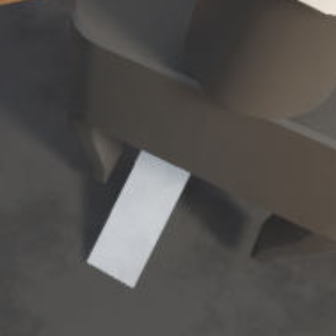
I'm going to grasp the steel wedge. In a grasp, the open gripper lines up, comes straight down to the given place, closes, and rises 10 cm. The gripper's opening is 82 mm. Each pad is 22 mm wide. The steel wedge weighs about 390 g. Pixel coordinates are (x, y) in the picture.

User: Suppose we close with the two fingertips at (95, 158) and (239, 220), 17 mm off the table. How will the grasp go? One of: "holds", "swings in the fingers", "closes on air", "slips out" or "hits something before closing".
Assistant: holds
